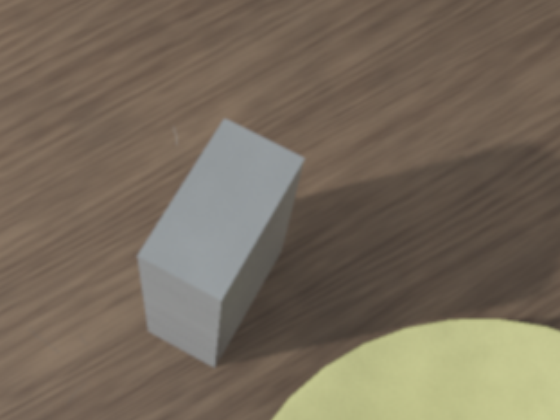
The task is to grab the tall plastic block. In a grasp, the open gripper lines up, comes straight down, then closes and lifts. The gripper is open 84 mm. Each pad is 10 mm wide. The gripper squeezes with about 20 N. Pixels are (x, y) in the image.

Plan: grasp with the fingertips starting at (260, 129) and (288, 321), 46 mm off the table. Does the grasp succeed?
No
